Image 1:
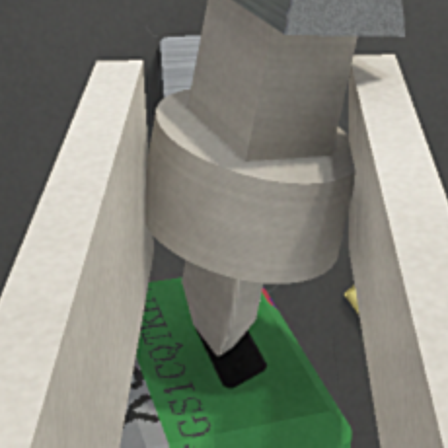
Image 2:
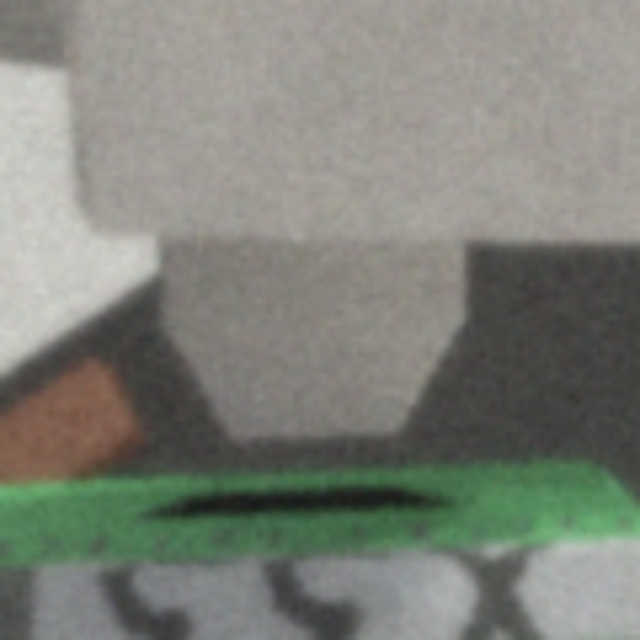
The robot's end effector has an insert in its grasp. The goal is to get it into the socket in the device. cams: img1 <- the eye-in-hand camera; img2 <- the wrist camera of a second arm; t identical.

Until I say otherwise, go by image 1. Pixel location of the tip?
[215, 336]
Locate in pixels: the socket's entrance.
[233, 351]
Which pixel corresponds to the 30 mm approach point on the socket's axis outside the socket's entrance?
[251, 97]
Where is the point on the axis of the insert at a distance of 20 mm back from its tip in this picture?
[250, 167]
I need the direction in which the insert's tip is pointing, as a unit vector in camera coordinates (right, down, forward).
[-0.19, 0.95, 0.23]
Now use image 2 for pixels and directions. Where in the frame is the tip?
[308, 435]
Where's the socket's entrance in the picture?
[295, 500]
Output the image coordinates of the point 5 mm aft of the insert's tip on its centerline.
[303, 293]
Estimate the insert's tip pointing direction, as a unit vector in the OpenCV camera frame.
[0.03, 0.99, 0.11]
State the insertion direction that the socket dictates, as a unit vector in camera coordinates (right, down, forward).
[0.03, 0.97, 0.24]
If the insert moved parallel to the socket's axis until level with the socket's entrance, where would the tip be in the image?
[311, 511]
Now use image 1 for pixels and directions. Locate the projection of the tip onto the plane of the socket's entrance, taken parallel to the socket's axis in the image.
[214, 358]
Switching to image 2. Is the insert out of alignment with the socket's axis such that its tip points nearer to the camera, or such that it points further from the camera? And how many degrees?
7.3 degrees nearer
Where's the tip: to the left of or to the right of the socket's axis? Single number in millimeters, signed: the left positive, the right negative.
-0.6
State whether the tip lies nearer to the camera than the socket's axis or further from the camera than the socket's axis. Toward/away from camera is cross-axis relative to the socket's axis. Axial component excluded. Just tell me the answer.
nearer
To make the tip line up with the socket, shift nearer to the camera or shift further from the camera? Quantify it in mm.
2.4 mm further
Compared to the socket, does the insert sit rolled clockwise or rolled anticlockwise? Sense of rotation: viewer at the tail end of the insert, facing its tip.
anticlockwise
